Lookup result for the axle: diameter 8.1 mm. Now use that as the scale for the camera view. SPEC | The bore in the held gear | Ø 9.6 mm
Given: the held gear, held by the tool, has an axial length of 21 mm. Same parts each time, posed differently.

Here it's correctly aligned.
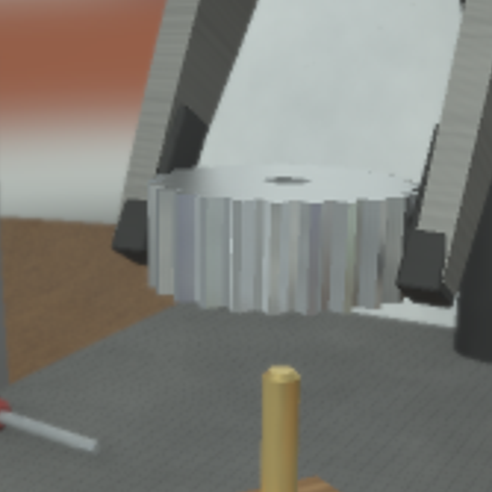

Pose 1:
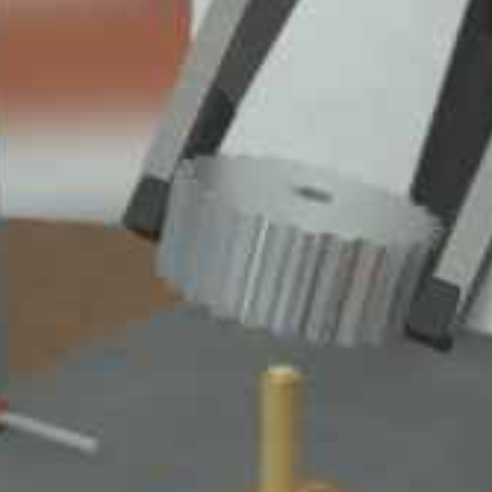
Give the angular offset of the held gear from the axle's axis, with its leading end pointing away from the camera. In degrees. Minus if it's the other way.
6

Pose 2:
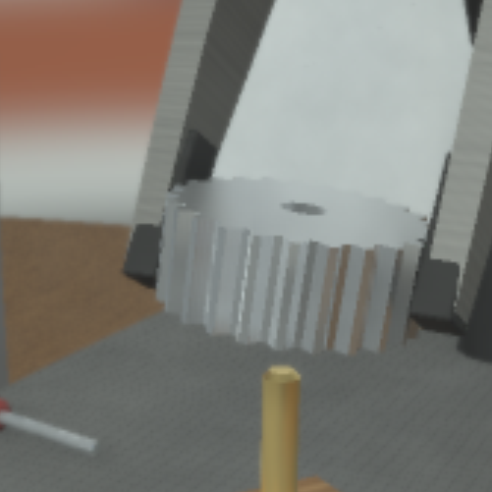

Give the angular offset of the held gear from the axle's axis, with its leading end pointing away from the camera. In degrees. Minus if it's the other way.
3
